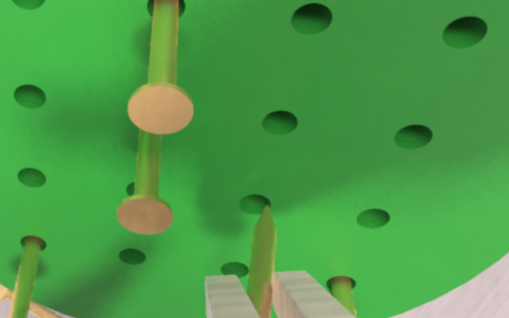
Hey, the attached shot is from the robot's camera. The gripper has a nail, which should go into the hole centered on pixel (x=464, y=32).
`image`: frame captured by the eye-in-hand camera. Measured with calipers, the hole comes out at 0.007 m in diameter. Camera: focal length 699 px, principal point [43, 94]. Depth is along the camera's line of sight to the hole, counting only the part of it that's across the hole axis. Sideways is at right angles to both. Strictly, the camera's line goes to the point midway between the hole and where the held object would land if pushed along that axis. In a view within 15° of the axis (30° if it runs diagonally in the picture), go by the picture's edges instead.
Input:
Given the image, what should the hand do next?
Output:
Swing the nail's rear end 7° to the right and 4° away from the viewer, pivoting on its tip. Shift the nail 41 mm to the right and 27 mm toward the viewer. Then slide it straight in.
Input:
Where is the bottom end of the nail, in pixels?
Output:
[267, 206]
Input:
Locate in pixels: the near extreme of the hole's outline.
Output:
[463, 17]
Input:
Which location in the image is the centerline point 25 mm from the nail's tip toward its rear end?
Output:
[258, 307]
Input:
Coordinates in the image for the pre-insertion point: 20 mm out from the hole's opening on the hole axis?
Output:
[501, 109]
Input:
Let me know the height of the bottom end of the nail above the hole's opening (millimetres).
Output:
9 mm
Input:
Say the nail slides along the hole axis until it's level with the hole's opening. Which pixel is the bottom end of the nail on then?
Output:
[264, 174]
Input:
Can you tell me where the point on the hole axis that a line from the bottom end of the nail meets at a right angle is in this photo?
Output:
[479, 64]
